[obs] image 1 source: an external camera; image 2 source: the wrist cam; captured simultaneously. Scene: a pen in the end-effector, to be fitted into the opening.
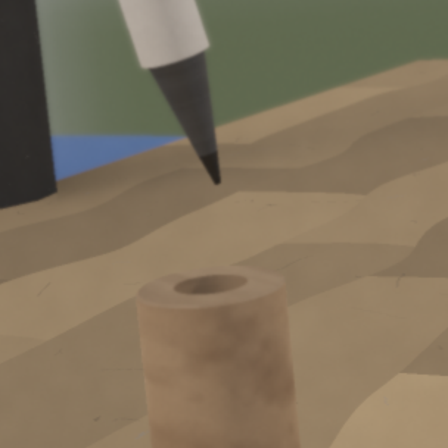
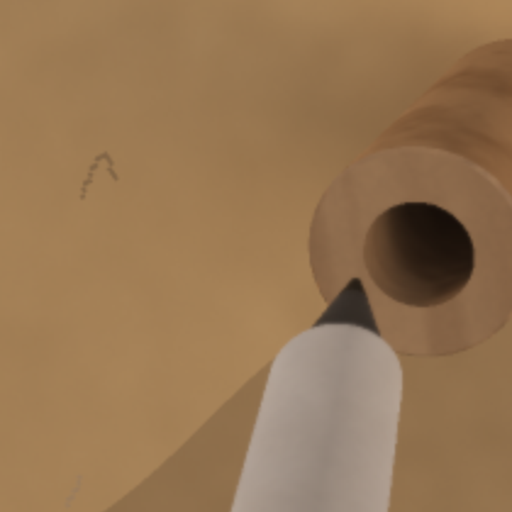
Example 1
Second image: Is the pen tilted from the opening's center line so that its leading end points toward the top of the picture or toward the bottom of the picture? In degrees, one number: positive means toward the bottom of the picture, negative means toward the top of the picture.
-2

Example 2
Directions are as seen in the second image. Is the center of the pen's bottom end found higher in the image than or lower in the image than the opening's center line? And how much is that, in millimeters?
higher, 2.8 mm

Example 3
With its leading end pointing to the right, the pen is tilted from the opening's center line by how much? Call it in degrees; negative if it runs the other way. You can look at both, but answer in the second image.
-13

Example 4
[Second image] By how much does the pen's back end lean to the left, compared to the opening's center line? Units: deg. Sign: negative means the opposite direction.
-13
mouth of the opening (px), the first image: x=210, y=284
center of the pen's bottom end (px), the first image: x=218, y=183
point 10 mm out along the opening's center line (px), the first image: x=203, y=211
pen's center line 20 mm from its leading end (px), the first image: x=170, y=41
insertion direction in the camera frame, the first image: [0.08, 0.99, 0.14]
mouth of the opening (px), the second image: x=419, y=254
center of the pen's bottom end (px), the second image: x=355, y=283
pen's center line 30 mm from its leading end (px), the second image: x=320, y=465
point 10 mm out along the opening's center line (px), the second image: x=386, y=296
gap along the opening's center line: 14.0 mm
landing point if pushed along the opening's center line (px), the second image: x=404, y=225
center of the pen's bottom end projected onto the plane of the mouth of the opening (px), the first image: x=228, y=286
